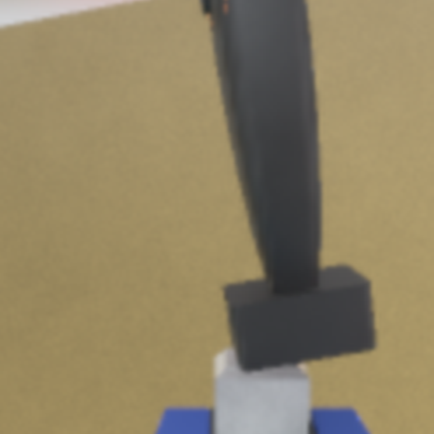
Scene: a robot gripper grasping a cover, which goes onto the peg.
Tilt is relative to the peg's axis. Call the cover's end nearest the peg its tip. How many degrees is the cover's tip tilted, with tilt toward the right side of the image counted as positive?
9°
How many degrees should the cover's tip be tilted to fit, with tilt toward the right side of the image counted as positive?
-9°
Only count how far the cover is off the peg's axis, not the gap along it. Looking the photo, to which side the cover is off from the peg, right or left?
Right
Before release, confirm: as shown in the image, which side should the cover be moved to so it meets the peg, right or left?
Left
